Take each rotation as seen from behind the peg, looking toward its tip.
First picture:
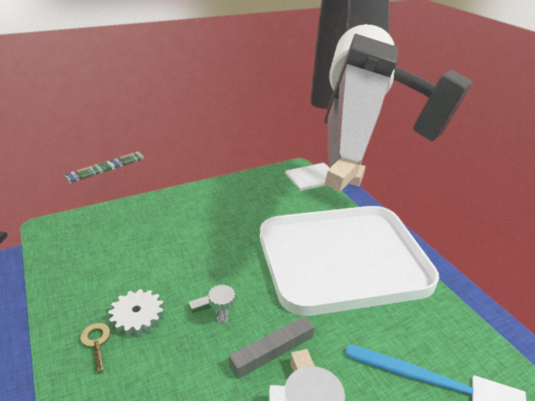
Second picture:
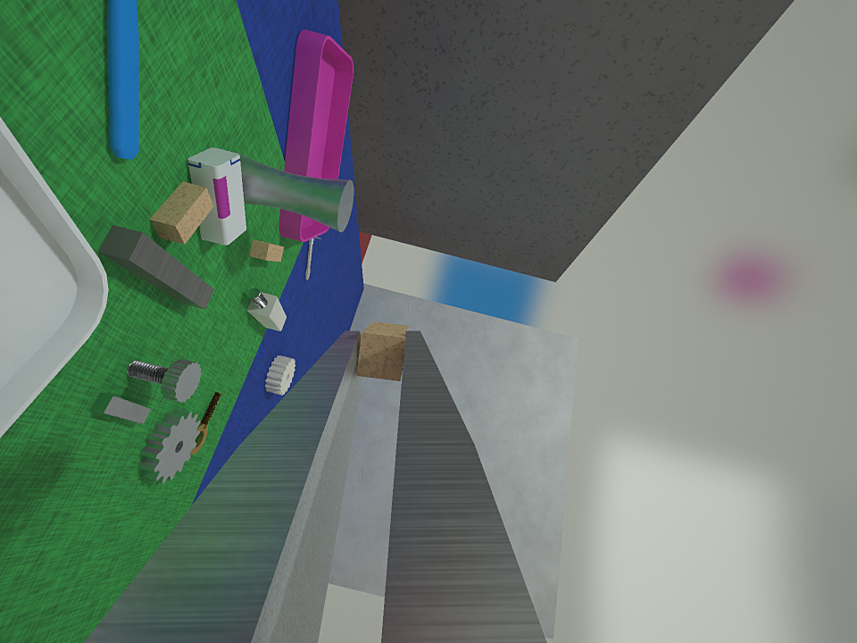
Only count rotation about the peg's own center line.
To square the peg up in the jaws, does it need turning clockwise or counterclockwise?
counterclockwise

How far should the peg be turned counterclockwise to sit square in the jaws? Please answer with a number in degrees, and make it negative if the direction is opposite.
7
